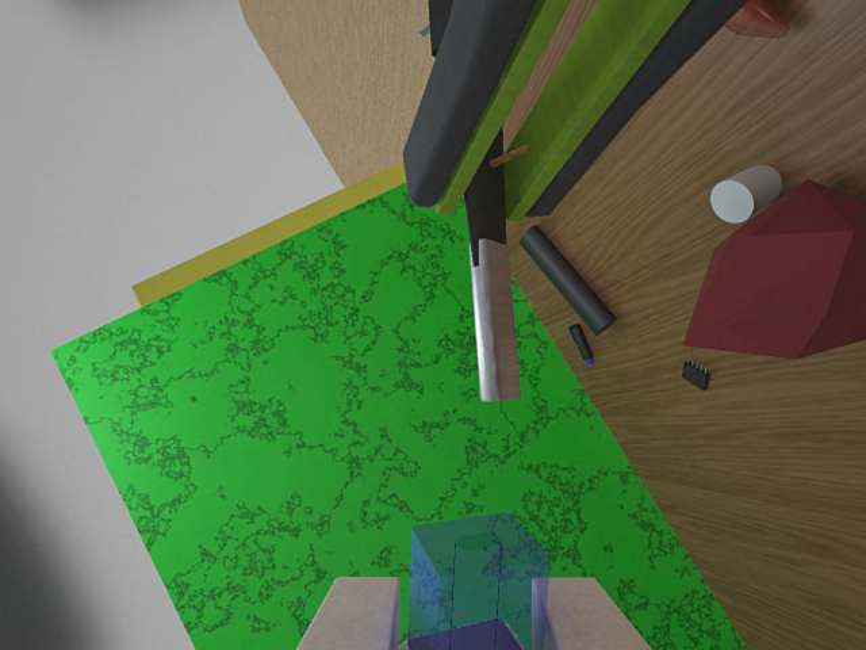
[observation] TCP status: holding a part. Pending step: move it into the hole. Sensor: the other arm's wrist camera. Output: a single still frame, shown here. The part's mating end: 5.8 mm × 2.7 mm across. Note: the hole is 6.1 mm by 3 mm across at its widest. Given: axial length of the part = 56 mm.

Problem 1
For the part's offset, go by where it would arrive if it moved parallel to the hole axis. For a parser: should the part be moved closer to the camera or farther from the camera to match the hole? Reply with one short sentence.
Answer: It should be moved farther from the camera.

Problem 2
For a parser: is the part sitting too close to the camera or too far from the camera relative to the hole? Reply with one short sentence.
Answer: It is too close to the camera.

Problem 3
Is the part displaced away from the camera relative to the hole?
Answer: No

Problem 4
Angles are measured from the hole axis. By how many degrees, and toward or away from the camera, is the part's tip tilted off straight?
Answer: 14 degrees, toward the camera.

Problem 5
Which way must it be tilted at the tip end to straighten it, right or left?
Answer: left

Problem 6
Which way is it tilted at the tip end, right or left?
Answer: right

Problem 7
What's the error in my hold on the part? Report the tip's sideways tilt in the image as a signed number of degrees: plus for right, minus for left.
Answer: 8°

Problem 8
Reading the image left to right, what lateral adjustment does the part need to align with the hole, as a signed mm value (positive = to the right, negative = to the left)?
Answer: -2 mm

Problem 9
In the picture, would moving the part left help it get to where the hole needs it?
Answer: Yes

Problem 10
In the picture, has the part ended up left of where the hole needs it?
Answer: No
